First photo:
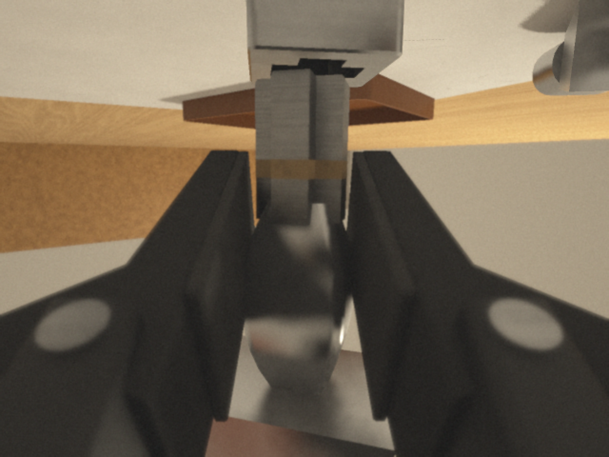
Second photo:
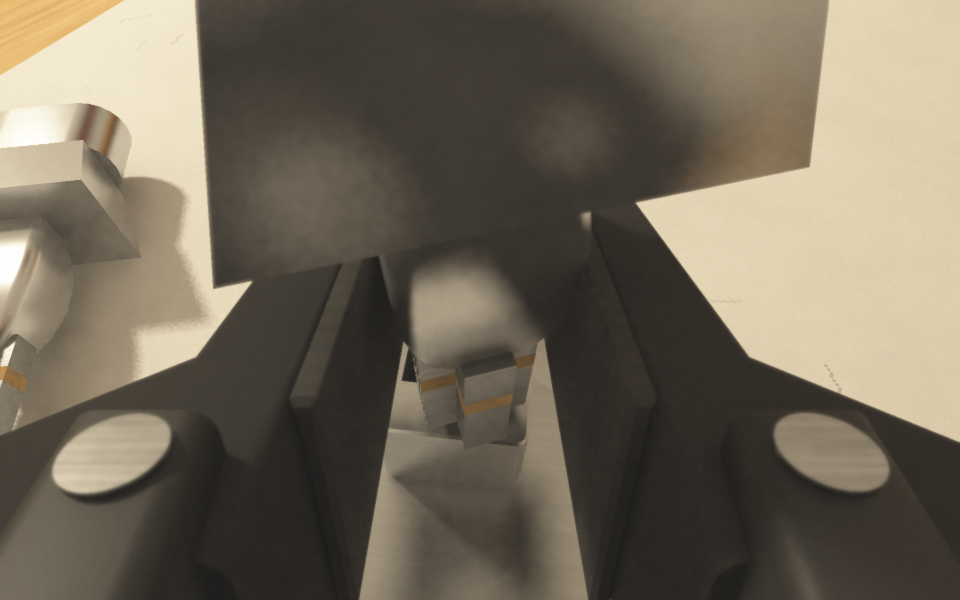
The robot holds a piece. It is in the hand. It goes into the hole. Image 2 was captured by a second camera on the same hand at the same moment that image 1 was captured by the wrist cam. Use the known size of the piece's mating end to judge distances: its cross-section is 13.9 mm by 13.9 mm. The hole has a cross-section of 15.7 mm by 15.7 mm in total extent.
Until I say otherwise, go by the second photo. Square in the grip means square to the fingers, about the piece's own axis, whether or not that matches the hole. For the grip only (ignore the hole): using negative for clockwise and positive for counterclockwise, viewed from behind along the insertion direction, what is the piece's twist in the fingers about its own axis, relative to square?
16°
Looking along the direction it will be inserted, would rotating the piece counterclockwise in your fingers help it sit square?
No
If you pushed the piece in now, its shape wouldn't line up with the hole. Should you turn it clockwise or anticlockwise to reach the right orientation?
Turn it clockwise.
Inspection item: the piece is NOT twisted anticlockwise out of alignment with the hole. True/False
False
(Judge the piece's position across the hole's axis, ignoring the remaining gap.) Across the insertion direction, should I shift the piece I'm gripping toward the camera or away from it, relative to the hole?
I should shift it away from the camera.
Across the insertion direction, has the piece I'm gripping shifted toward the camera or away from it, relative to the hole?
It has shifted toward the camera.
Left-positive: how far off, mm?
-2 mm
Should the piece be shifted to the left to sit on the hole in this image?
Yes
